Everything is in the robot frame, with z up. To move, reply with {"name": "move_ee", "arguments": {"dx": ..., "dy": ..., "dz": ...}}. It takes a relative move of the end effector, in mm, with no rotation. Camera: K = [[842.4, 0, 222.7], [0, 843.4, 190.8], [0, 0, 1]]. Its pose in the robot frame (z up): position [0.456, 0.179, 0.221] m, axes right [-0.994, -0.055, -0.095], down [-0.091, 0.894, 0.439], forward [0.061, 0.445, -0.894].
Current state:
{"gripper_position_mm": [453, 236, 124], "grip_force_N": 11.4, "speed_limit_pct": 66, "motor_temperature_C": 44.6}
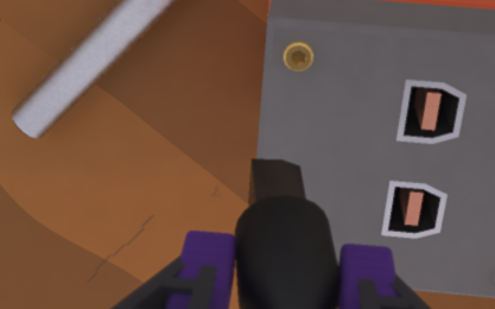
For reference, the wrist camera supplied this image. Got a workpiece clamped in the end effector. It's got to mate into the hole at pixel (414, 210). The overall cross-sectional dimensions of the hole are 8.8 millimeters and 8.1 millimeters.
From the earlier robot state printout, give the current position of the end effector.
[453, 236, 124]

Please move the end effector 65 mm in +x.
{"name": "move_ee", "arguments": {"dx": 65, "dy": 0, "dz": 0}}

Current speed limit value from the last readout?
66%

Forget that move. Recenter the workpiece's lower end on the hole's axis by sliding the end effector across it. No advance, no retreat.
{"name": "move_ee", "arguments": {"dx": -25, "dy": 13, "dz": 0}}
